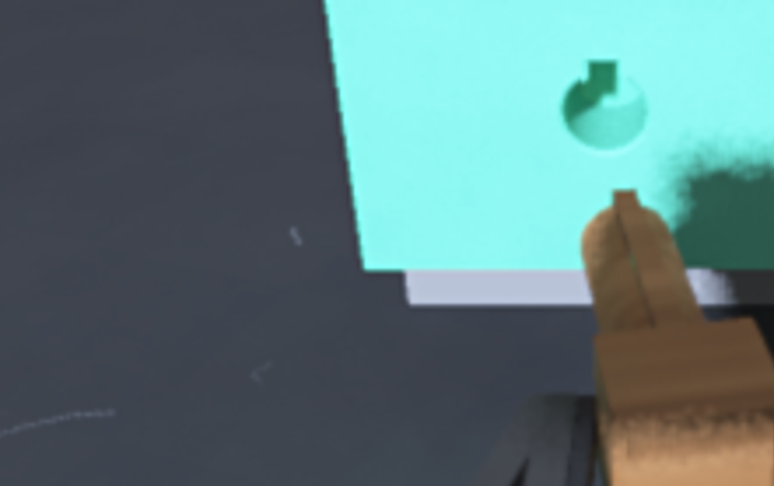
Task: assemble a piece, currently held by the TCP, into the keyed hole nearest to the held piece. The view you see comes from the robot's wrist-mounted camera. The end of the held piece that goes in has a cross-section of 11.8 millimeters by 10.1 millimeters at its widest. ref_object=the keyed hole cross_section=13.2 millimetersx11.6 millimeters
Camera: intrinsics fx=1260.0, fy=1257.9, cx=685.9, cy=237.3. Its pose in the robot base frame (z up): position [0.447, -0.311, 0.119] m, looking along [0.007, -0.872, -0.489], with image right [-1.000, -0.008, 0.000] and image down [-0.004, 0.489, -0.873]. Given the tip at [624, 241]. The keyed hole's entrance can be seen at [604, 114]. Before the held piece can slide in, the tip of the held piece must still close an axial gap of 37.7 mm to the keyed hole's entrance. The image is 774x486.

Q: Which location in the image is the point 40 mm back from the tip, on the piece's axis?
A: [700, 472]
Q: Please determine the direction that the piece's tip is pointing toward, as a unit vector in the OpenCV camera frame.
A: [-0.20, -0.47, 0.86]
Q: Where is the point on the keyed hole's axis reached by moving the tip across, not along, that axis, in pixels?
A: [585, 252]
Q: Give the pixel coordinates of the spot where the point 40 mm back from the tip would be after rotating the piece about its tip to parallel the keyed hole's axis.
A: [603, 481]
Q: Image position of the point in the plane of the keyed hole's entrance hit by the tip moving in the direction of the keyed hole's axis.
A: [636, 105]
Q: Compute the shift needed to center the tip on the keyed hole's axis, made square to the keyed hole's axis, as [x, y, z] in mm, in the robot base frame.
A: [4.4, 0.0, -1.3]
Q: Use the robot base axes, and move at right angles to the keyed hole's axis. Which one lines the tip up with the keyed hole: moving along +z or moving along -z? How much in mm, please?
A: -z, 1.3 mm
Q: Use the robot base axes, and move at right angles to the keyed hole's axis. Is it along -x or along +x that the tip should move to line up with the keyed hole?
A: +x
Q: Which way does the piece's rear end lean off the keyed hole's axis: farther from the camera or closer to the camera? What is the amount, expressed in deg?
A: Closer, 2°
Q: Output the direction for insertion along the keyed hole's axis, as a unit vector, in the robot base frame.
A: [0.01, -1.00, 0.00]
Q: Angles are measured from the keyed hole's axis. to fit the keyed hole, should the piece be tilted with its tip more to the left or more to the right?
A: right
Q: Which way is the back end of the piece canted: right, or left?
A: It's canted right.
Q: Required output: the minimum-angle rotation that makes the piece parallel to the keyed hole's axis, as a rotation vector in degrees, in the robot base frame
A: [0, 0, -11]
